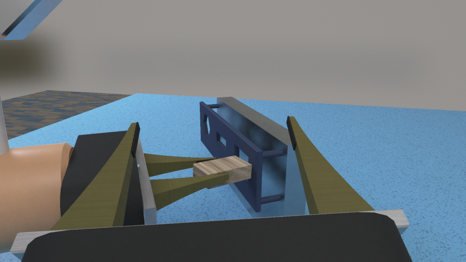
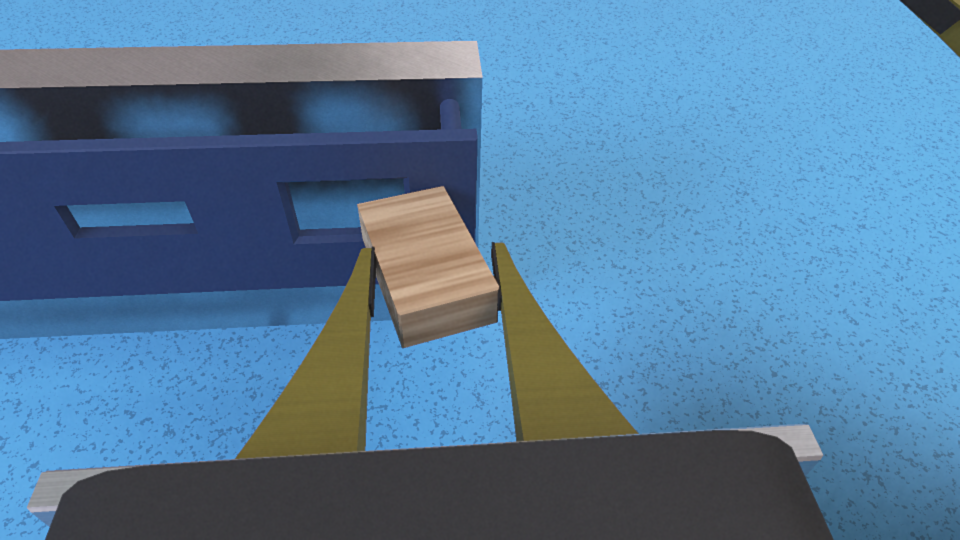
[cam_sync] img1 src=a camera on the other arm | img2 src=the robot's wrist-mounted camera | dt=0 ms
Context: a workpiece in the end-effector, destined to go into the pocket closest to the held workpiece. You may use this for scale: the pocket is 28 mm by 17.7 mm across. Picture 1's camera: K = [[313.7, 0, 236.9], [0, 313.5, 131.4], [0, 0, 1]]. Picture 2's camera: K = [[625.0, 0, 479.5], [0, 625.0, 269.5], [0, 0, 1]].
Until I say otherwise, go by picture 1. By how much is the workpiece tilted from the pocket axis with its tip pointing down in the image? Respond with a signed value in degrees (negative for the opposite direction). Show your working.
Tip at (243, 166)
30 mm back along its center line: (209, 174)
If it were straight, that would be at (204, 172)
The difference has a component of 2.5 px down in the image
At about 1.41 px/mm, that's 2.5 / 1.41 = 1.8 mm
Its tail end leans asin(1.8 / 30) = 3° that way, so its tip points up in the image
=> -3
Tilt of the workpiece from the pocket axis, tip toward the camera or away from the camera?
away
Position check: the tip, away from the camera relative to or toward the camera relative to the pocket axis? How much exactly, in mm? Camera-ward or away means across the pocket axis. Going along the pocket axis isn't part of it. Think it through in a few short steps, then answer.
Picture 1: tip at (243, 166), pocket at (240, 162)
Picture 2: tip at (402, 211), pocket at (348, 212)
Let g be the gap along the axis, d the offset away from picture 1's camera, and s the offset downward in picture 1
s ≈ 3.7 mm
In picture 1 it looks -1.3 mm out along the axis: 0.94 g + 0.33 d = -1.3
In picture 2 it looks 12.6 mm across the axis (right is positive): -0.8 d + 0.6 s = 12.6
Solving: g = 3.2 mm, d = -13.0 mm
=> 13.0 mm toward
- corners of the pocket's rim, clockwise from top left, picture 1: (234, 145), (247, 158), (247, 179), (234, 165)
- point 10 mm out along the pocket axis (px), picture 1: (229, 163)
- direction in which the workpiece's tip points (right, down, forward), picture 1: [0.81, -0.12, 0.58]
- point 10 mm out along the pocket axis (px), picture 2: (346, 240)
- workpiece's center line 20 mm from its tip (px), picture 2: (426, 264)
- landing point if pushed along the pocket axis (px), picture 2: (402, 203)
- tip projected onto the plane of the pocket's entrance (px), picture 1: (247, 165)
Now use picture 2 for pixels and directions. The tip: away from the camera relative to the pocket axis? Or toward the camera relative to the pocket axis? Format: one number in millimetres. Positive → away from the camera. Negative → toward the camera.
-4.2
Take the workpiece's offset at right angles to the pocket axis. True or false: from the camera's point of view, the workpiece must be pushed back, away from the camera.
True
